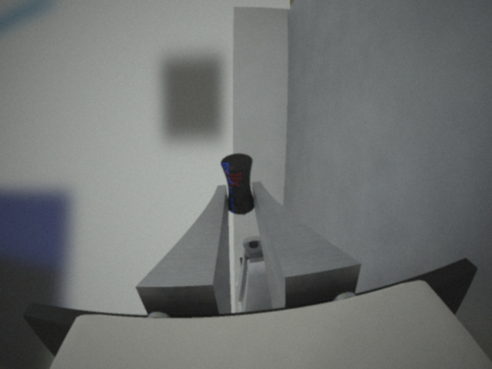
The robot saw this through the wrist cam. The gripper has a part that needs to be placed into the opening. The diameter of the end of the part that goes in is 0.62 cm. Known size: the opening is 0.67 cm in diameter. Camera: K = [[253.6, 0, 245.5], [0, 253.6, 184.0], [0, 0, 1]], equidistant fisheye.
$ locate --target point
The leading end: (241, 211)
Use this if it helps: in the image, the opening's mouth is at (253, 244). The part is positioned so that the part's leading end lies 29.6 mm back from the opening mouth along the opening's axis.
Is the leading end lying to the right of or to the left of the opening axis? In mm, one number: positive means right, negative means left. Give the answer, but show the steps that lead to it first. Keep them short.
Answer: Leading end at (241, 211), opening at (253, 244)
Gap along the axis ≈ 29.6 mm
Pushed straight in, it lands at (245, 245)
Its miss has a component of 8.7 px left
Scale that way ≈ 1.63 px/mm
Offset = 8.7 / 1.63 = 5.3 mm
Answer: -5.3
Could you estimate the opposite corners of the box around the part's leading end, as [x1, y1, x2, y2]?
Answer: [236, 208, 247, 215]
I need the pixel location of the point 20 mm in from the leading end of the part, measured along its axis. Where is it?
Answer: (238, 181)
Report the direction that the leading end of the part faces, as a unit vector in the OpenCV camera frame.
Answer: [0.07, 0.79, 0.60]
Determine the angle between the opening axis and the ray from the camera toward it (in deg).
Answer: 38
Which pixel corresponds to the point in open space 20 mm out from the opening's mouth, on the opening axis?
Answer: (252, 222)
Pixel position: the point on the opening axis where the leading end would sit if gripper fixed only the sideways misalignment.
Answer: (251, 210)
